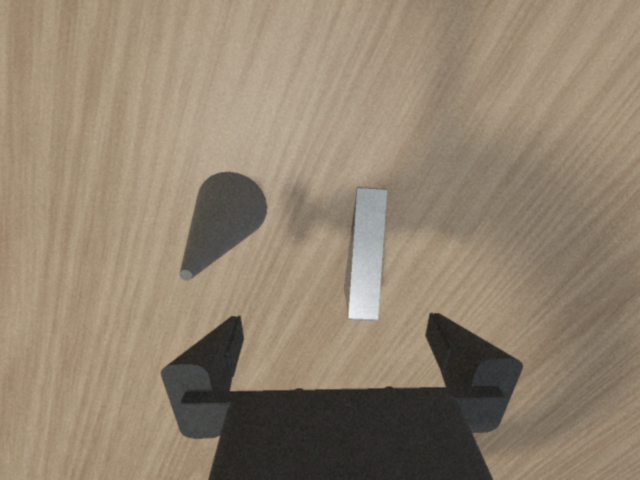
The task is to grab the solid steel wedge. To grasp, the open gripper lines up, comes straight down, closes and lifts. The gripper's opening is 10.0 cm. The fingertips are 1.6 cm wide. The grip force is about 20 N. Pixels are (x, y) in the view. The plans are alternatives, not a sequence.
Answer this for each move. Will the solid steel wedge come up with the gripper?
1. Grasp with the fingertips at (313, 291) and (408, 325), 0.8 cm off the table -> No.
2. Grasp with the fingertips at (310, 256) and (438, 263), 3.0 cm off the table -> No.
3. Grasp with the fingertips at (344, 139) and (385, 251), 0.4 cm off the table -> No.
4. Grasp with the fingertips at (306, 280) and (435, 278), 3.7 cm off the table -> No.
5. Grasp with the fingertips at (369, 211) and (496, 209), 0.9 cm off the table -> No.
